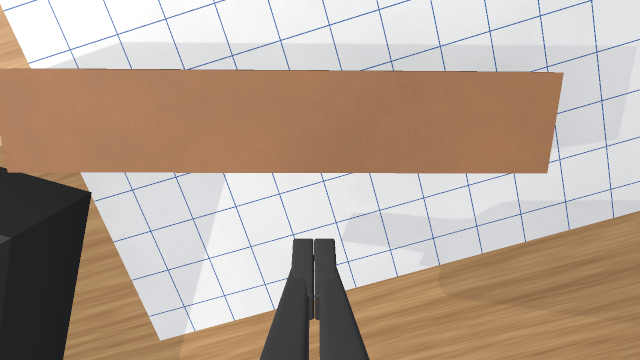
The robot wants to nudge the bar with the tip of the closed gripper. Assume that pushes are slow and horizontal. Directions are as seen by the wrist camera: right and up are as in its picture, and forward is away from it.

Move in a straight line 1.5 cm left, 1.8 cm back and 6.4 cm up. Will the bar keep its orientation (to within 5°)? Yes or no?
Yes

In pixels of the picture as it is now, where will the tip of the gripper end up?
(273, 88)

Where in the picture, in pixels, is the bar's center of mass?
(282, 118)
